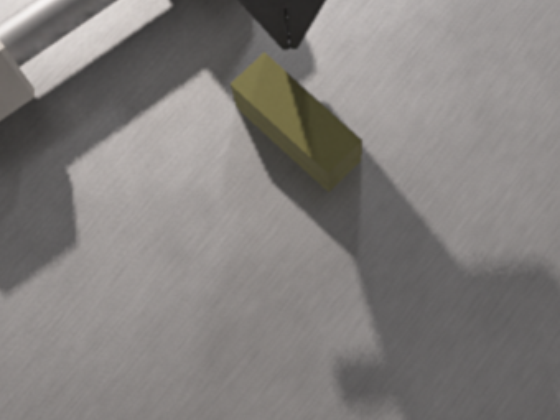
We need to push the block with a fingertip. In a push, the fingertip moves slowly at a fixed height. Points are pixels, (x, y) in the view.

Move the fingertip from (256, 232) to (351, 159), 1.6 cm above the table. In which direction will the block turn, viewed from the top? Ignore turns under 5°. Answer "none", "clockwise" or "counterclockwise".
counterclockwise
